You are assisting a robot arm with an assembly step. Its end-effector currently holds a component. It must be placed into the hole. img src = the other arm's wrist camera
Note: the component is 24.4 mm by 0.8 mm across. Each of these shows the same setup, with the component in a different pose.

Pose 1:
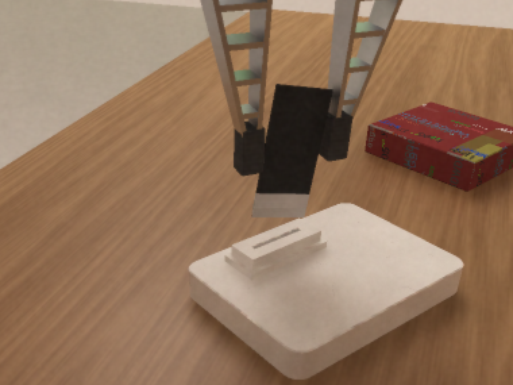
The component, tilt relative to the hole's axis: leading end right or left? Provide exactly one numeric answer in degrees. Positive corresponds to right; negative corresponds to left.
-8

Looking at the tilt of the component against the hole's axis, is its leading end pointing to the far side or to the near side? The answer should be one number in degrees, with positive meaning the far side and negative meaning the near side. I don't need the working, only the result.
-9

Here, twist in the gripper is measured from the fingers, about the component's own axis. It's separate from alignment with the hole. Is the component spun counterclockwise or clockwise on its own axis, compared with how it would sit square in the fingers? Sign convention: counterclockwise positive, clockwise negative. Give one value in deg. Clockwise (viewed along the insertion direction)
0

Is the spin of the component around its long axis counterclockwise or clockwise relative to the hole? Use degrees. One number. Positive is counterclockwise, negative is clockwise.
-15

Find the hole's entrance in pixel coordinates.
(277, 237)

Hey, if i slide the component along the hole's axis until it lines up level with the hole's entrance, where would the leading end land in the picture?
(277, 237)

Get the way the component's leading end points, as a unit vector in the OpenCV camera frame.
[-0.16, 0.86, 0.48]

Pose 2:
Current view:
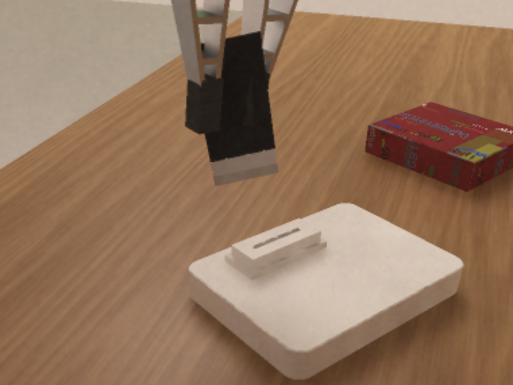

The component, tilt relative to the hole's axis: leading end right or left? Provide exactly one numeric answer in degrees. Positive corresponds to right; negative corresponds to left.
9

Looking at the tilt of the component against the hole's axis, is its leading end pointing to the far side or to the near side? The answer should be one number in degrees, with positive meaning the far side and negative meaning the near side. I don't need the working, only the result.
5

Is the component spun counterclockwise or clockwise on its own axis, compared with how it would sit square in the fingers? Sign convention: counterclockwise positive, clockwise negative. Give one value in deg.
-30

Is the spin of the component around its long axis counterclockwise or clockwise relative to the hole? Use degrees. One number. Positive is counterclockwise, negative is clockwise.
-30

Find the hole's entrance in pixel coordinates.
(277, 237)

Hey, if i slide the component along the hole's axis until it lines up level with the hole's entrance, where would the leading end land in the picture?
(245, 248)

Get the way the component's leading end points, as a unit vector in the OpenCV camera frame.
[0.16, 0.75, 0.65]

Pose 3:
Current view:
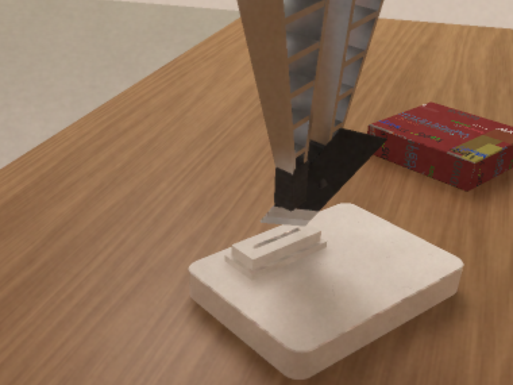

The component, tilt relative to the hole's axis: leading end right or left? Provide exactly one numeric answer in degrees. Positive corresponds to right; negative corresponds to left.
-32

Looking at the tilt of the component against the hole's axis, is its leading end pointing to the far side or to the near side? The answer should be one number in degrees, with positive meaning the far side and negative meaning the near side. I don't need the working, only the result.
12

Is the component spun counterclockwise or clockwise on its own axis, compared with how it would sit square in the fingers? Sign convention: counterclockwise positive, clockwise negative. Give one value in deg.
-28

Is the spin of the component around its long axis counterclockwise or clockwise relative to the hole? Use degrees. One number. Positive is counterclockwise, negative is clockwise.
-11

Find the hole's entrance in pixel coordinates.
(277, 237)

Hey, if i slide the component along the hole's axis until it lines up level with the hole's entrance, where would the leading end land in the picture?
(282, 238)

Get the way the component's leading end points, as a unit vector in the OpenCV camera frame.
[-0.51, 0.53, 0.68]

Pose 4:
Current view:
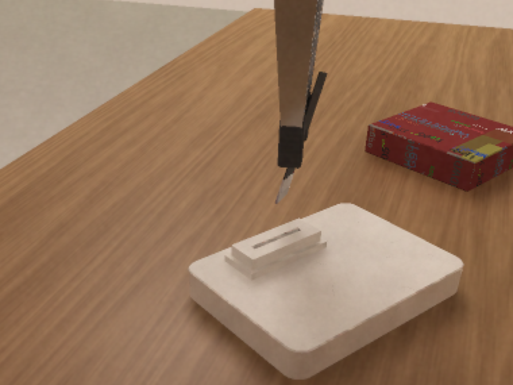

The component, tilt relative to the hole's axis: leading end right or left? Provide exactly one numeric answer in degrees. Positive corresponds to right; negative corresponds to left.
-15

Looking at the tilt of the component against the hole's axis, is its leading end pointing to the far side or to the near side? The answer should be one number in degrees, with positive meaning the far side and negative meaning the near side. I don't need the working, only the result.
-14

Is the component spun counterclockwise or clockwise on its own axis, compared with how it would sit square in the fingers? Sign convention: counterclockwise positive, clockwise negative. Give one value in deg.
-9

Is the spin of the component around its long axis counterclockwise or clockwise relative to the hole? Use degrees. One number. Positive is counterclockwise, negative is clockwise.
36

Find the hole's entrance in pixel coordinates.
(277, 237)

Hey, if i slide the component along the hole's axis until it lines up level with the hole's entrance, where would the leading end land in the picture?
(279, 227)

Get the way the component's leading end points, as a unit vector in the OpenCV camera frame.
[-0.29, 0.88, 0.39]

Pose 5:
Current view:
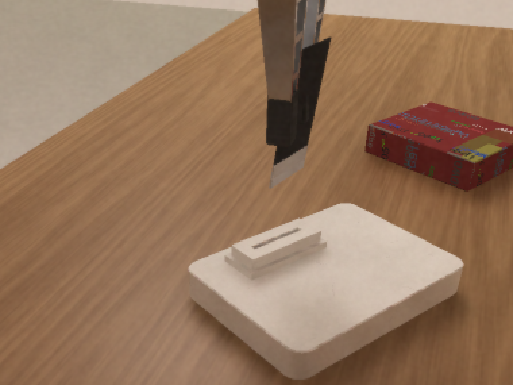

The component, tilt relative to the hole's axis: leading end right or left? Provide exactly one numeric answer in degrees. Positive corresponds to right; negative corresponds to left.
-7

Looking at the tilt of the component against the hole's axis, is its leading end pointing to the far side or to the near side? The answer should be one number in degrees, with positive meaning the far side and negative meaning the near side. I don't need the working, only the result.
5

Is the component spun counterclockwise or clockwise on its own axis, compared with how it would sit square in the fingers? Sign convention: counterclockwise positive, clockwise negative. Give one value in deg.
-17

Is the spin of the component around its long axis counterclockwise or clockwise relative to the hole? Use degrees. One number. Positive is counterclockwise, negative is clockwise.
16

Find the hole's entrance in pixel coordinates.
(277, 237)

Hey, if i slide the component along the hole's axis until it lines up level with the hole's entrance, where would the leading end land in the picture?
(283, 235)

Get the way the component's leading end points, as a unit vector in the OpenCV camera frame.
[-0.12, 0.74, 0.67]
